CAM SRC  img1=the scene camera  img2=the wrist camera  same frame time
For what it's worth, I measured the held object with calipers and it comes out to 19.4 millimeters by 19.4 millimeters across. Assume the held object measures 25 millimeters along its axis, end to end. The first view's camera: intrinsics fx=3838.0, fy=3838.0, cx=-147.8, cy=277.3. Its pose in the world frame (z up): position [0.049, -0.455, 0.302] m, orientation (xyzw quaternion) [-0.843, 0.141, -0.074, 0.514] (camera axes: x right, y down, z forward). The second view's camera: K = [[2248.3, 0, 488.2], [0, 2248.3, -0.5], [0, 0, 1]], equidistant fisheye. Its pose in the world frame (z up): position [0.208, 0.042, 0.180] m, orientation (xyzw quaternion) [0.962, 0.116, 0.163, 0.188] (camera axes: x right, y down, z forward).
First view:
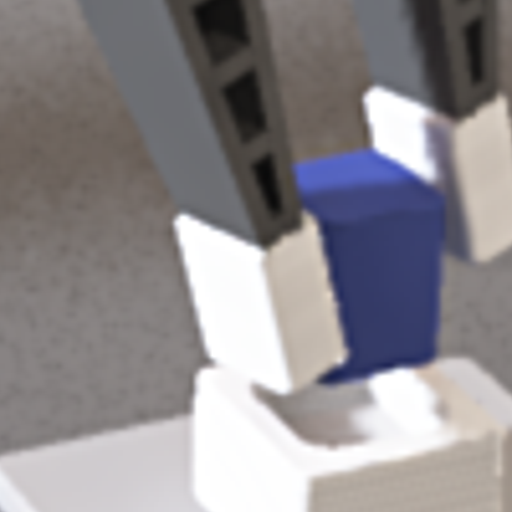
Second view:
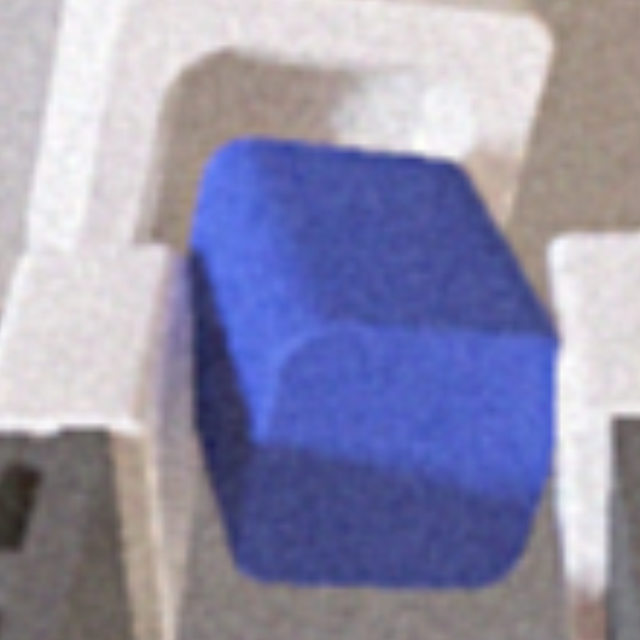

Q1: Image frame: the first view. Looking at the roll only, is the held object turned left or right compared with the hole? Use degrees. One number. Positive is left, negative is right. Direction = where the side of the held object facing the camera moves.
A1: 0
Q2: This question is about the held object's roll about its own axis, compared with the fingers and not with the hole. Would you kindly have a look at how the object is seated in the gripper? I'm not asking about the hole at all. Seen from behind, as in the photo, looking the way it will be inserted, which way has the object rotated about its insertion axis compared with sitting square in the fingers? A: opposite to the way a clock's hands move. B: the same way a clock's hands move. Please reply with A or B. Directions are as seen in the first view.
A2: B
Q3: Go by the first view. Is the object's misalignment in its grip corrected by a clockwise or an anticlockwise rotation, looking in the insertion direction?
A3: Anticlockwise
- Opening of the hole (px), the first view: (349, 399)
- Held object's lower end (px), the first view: (350, 346)
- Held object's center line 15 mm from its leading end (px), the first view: (354, 250)
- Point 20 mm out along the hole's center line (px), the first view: (354, 273)
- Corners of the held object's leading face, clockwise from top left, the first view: (261, 330), (377, 306), (441, 363), (322, 388)
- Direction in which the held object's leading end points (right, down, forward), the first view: [0.02, 0.89, 0.46]
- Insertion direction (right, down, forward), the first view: [0.02, 0.89, 0.46]
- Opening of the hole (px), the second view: (300, 202)
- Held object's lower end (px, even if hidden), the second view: (319, 264)
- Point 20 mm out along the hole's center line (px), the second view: (361, 346)
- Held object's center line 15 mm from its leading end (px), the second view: (368, 380)
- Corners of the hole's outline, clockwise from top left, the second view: (191, 62), (463, 91), (401, 329), (141, 309)
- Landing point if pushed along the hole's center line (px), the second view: (295, 205)
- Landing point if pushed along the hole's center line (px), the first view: (347, 401)
